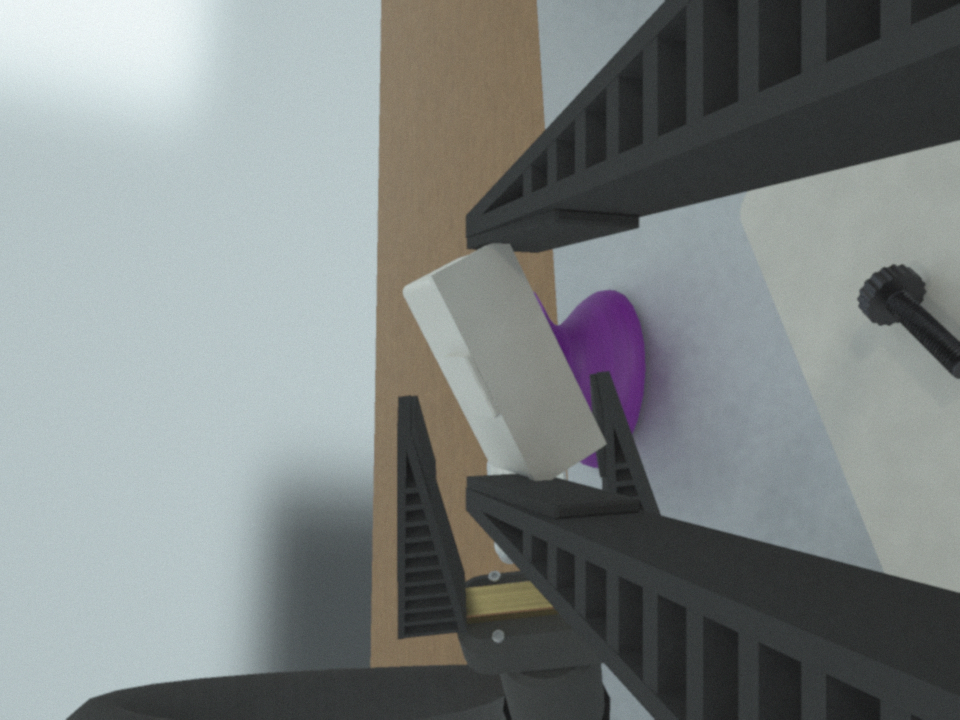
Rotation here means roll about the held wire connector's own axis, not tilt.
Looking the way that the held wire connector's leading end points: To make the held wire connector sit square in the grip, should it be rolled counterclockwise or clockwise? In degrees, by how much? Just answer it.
clockwise, 28°
